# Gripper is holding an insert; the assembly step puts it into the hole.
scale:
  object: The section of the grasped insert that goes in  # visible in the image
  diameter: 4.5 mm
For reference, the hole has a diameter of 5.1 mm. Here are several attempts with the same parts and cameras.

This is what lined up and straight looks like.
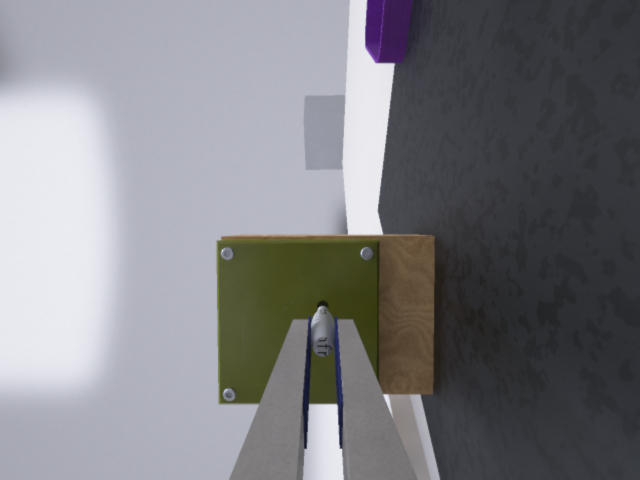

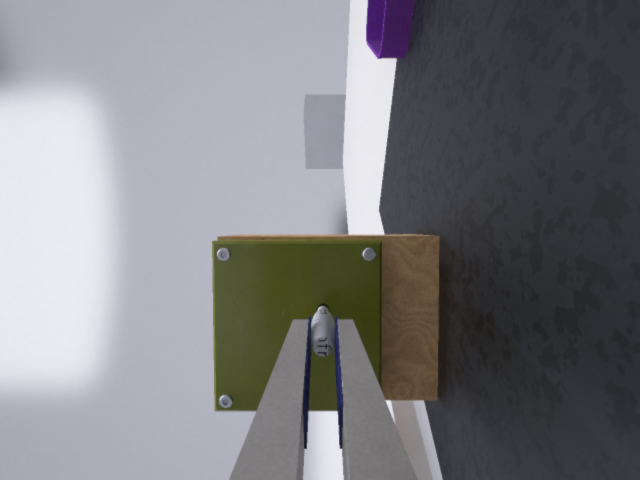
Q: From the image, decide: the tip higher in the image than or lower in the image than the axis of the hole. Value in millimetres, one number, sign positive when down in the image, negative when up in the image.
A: 0
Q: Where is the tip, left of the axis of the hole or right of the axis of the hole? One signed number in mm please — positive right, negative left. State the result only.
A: 0
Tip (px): (322, 311)

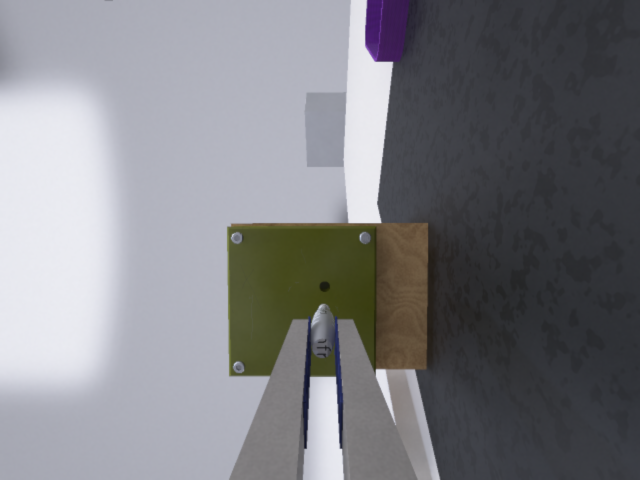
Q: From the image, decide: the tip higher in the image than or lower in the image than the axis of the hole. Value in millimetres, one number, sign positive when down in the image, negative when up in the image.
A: 5
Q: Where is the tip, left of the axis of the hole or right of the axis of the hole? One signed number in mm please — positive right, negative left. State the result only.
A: 0
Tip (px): (324, 309)

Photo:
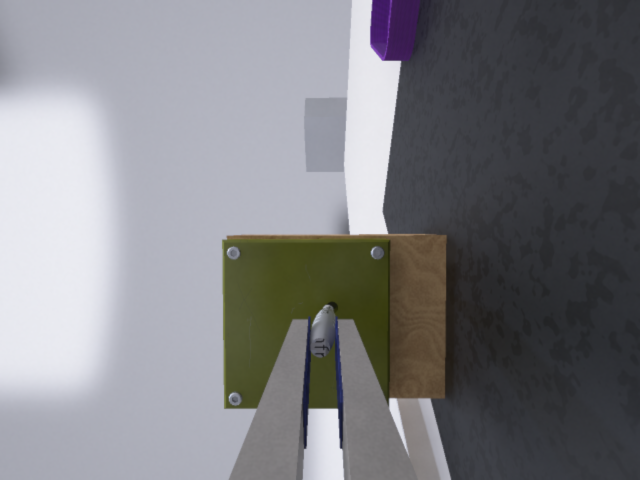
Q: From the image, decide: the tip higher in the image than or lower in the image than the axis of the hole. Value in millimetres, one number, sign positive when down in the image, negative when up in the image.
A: 0
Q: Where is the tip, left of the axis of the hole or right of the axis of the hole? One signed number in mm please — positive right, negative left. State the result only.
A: -2
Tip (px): (328, 310)

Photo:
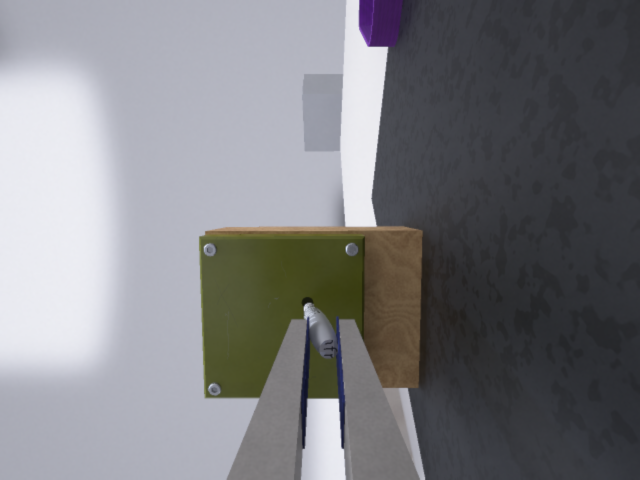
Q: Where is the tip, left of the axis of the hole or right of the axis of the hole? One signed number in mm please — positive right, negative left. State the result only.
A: 1
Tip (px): (309, 308)

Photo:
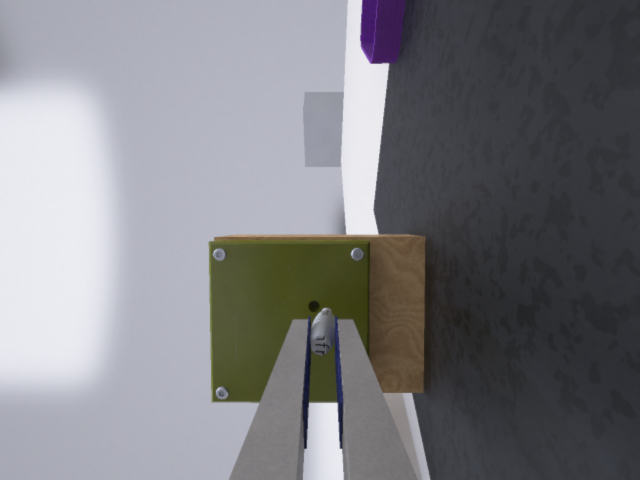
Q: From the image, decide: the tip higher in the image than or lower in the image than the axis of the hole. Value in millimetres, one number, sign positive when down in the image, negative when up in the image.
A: 0
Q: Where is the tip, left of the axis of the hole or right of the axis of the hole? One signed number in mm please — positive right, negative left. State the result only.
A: 5
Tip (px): (326, 313)

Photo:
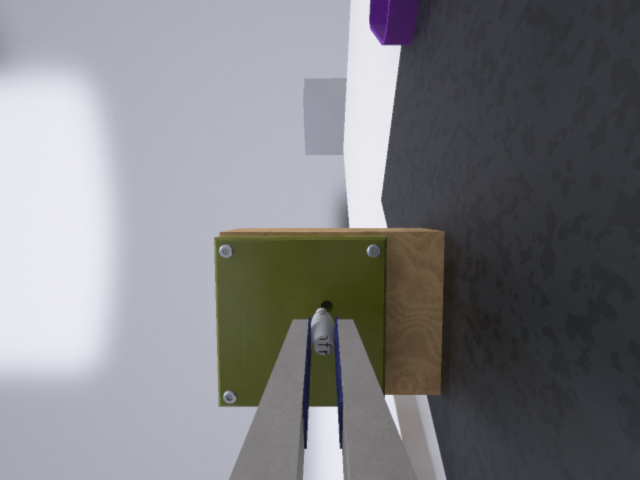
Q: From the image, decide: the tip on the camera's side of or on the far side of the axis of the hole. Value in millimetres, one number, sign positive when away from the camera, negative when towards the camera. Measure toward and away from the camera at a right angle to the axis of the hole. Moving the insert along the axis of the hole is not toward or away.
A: 2
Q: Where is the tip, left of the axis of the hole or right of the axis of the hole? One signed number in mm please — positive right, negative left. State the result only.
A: -2
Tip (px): (321, 313)

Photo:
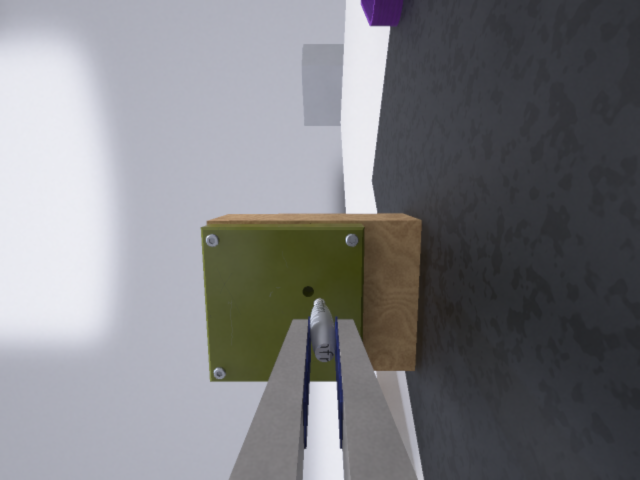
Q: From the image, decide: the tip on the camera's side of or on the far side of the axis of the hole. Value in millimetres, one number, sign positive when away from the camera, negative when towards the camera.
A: 1
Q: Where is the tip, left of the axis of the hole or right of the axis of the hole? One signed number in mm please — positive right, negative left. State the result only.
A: 5
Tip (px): (319, 303)
